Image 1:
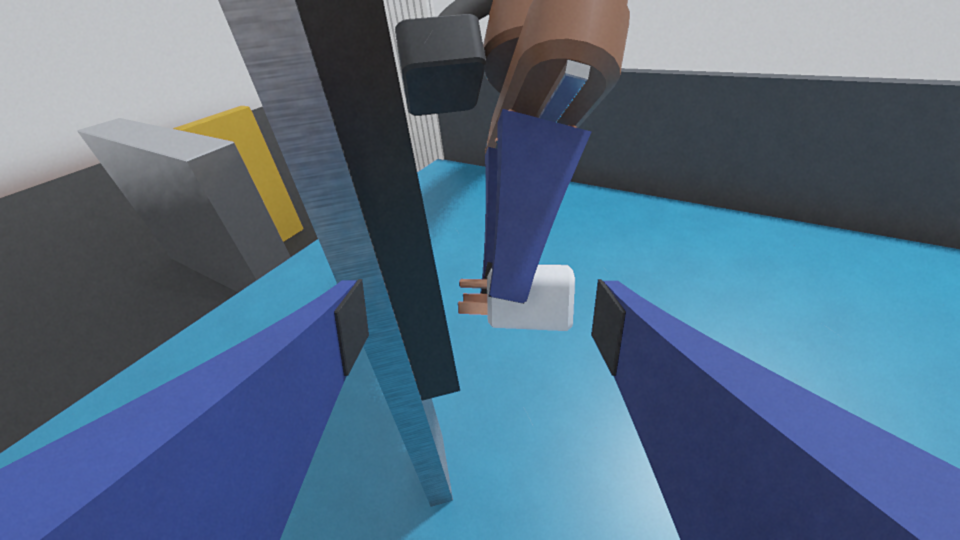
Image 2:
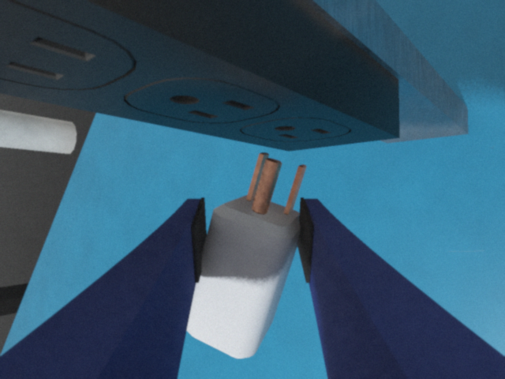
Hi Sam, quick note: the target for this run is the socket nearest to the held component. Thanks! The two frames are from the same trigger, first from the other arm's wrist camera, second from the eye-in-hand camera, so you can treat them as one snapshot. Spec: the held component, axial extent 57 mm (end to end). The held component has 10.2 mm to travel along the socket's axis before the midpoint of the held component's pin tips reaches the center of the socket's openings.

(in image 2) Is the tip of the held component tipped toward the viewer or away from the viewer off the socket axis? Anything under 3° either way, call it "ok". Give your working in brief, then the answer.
If it were straight, the held component would be seen about 83° from end-on
It's seen about 95° from end-on
Its tail end leans 95 - 83 = 12° away from the viewer, so its tip points toward the viewer
Final answer: Toward
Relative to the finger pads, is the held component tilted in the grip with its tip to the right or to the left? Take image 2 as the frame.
Right
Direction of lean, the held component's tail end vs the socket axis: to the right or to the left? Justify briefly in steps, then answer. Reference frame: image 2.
Tip at (279, 159)
50 mm back along its center line: (235, 307)
If it were straight, that would be at (280, 331)
The difference has a component of 48.0 px to the left
At about 3.25 px/mm, that's 48.0 / 3.25 = 14.8 mm
Its tail end leans asin(14.8 / 50) = 17° that way, so its tip points to the right
Final answer: Left
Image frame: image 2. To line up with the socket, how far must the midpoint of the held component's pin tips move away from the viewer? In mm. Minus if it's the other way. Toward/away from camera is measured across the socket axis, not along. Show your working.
Image 2: tip at (279, 159), socket at (295, 131)
Image 1: tip at (460, 293), socket at (444, 314)
Let g be the gap along the axis, d the offset away from image 2's camera, and s the offset to the right in image 2
s ≈ -4.9 mm
In image 2 it looks 8.0 mm out along the axis: 0.98 g + 0.21 d = 8.0
In image 1 it looks -8.7 mm across the axis (down is positive): 0.99 d - 0.17 s = -8.7
Solving: g = 10.2 mm, d = -9.6 mm
Final answer: 9.6
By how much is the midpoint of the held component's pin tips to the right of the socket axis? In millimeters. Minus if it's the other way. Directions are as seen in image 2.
-4.9
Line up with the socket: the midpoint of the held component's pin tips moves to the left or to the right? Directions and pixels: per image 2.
Right
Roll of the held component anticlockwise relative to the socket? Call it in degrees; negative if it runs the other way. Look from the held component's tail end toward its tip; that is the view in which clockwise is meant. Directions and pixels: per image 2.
-24
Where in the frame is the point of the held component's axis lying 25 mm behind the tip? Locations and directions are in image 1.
(507, 295)
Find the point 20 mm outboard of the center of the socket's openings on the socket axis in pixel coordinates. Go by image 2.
(295, 193)
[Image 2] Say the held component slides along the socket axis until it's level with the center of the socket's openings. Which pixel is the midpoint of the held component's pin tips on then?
(279, 125)
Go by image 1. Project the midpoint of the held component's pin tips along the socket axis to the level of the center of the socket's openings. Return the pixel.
(441, 298)
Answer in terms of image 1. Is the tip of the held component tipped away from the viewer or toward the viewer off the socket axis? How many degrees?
16° away
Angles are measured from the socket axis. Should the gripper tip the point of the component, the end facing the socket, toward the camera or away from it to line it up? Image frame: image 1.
Toward the camera
